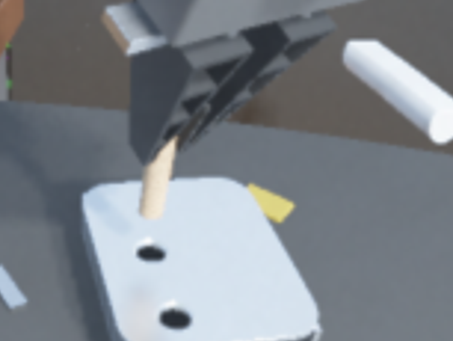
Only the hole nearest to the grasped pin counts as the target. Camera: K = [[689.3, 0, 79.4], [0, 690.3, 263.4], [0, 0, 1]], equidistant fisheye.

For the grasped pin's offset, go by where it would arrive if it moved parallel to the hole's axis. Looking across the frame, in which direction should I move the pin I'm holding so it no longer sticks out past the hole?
To the right.
